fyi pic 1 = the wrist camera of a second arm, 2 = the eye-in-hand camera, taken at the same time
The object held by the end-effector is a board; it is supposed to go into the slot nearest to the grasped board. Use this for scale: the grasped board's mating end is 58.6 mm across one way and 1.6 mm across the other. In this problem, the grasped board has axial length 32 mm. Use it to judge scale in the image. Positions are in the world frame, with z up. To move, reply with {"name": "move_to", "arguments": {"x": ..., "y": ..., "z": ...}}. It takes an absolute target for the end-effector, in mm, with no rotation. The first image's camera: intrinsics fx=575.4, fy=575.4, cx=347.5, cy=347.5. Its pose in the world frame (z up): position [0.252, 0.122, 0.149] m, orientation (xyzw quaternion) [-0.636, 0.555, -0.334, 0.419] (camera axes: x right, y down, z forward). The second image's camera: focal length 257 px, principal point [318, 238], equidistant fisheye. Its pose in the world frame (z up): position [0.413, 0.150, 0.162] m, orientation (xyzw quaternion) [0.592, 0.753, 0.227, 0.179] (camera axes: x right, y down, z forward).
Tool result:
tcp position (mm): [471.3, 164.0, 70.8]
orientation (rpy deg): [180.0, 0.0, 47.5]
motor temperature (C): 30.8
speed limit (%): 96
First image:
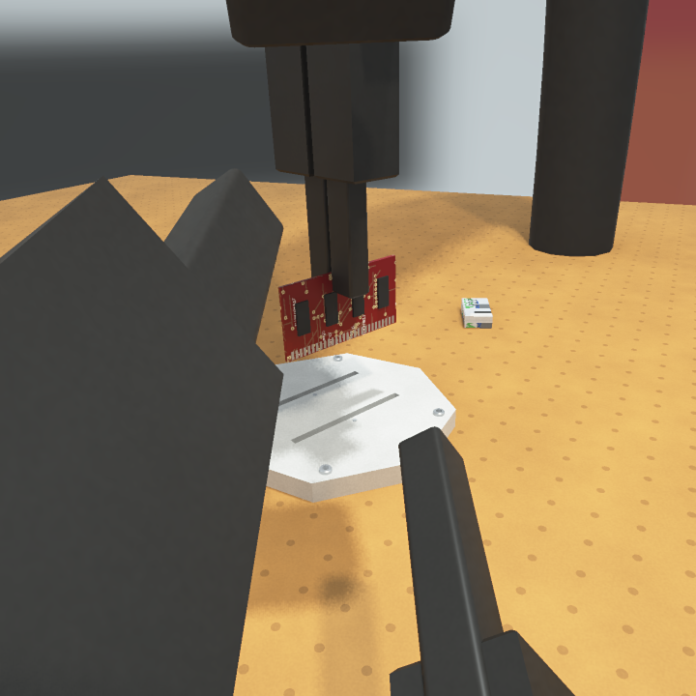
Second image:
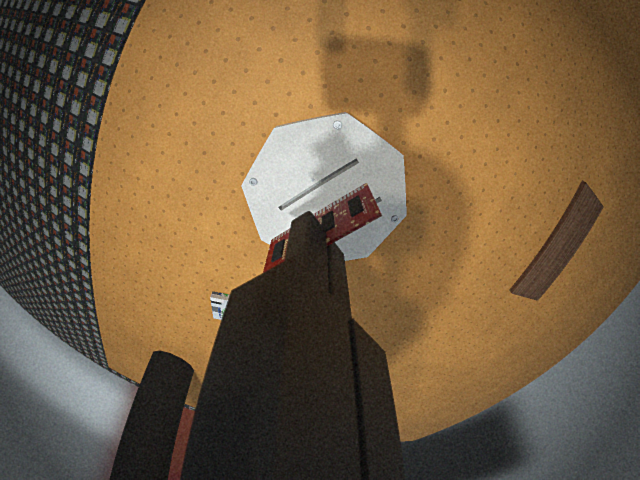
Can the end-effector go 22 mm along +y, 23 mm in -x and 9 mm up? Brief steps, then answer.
Now at [471.3, 164.0, 70.8]
Move by [-23.0, 22.0, 9.0]
x: 471.3 - 23.0 = 448.3
y: 164.0 + 22.0 = 186.0
z: 70.8 + 9.0 = 79.8
Answer: {"name": "move_to", "arguments": {"x": 448.3, "y": 186.0, "z": 79.8}}

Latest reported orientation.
[180.0, 0.0, 47.5]

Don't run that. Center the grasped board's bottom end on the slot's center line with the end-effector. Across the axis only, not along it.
{"name": "move_to", "arguments": {"x": 471.1, "y": 163.7, "z": 70.8}}
